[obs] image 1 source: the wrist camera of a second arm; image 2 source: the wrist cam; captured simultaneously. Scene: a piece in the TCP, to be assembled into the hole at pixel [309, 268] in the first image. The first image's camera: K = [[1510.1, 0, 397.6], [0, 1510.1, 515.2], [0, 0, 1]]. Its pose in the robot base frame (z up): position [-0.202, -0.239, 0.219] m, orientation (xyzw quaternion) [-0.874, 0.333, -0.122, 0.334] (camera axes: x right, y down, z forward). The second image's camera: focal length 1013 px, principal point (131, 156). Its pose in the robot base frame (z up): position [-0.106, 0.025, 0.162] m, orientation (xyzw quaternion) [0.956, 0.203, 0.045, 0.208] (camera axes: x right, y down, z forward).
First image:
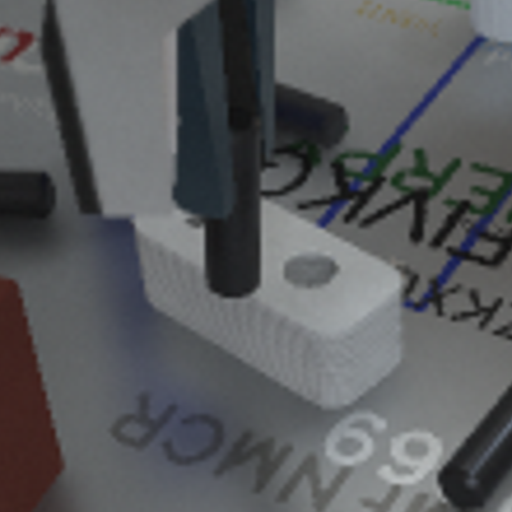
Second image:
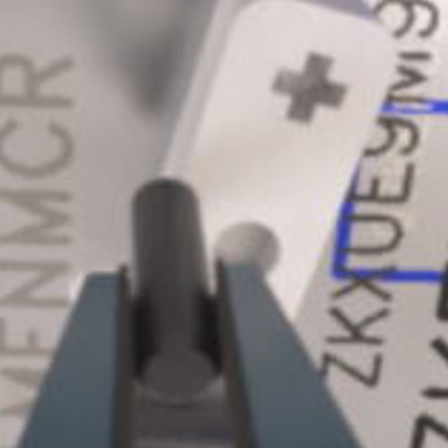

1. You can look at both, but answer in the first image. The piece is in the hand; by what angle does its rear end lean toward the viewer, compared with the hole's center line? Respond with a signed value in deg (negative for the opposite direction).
2
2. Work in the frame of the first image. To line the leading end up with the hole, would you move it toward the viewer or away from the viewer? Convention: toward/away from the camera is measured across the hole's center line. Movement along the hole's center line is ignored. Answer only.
away
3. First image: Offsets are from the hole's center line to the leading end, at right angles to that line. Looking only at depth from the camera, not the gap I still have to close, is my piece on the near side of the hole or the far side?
It's on the near side.
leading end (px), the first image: (233, 285)
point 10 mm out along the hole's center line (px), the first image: (306, 229)
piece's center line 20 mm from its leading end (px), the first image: (231, 205)
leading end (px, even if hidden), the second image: (164, 203)
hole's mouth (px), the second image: (247, 253)
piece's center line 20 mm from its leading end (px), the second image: (171, 280)
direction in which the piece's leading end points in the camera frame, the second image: [-0.01, -0.49, 0.87]
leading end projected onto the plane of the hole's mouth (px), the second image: (164, 196)
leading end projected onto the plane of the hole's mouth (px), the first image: (234, 294)
